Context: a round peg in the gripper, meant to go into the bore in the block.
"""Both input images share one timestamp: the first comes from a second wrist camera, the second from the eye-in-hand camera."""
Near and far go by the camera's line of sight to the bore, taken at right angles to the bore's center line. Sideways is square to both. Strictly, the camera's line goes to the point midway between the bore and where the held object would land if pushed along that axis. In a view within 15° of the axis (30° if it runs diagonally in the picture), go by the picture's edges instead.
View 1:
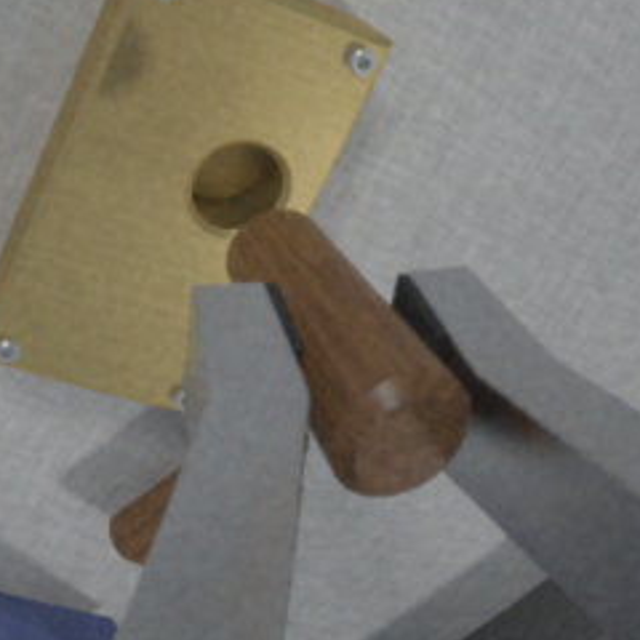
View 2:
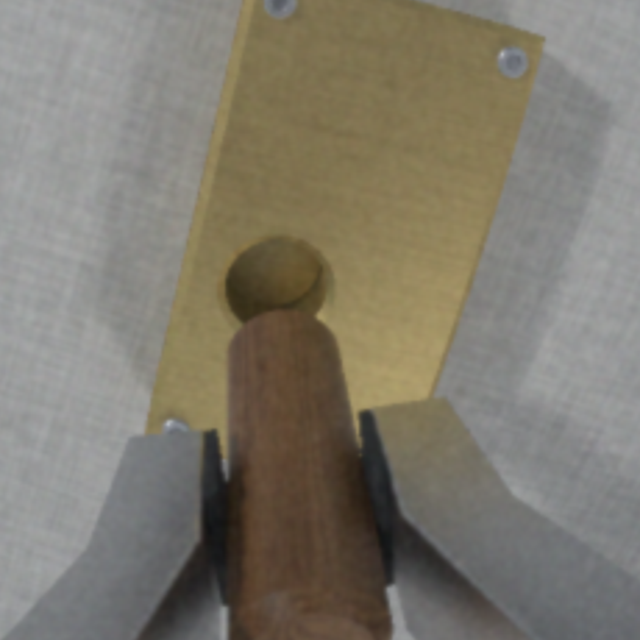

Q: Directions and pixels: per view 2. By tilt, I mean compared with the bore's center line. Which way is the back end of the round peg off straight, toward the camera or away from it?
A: Away from the camera, by 7°.

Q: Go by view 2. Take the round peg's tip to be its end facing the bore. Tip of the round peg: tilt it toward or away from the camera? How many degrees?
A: Away, 7°

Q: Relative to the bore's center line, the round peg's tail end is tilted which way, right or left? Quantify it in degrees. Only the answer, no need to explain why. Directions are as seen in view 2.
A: 0 degrees
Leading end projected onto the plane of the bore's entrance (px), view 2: (276, 291)
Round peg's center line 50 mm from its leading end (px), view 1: (390, 420)
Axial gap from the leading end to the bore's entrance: 23.6 mm
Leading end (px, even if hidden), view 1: (272, 252)
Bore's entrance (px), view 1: (239, 191)
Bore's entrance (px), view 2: (276, 291)
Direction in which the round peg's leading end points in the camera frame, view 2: [0.03, -0.39, 0.92]
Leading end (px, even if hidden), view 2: (282, 351)
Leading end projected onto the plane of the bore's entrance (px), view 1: (239, 190)
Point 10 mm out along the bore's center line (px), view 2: (278, 314)
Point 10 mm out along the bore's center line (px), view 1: (252, 215)
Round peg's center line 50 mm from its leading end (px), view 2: (308, 613)

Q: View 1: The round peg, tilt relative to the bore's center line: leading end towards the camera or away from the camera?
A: Away
